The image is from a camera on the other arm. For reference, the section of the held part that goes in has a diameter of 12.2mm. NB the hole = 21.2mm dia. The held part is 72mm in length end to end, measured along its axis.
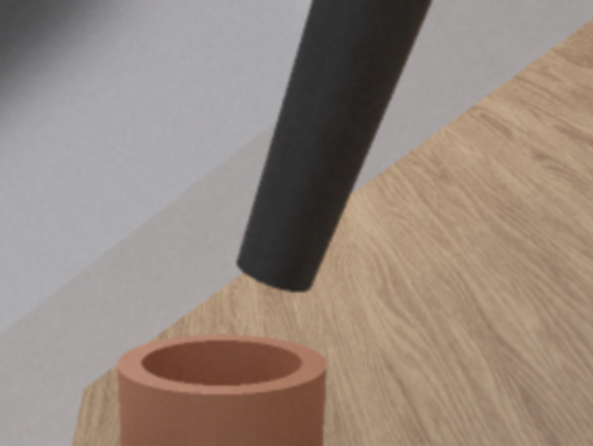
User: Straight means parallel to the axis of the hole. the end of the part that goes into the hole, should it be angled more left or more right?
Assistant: right

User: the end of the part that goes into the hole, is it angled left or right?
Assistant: left

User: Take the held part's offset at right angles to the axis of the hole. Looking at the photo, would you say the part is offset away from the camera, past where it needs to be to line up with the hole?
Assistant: No

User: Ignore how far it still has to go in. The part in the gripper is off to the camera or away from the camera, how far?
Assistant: To the camera, 4.7 mm.

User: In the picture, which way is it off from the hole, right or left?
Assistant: right

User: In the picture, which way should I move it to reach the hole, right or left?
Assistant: left

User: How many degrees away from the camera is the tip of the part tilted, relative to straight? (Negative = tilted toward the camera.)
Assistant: 9°

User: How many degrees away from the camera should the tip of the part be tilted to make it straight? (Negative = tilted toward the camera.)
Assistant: -9°

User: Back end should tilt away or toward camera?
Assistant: away
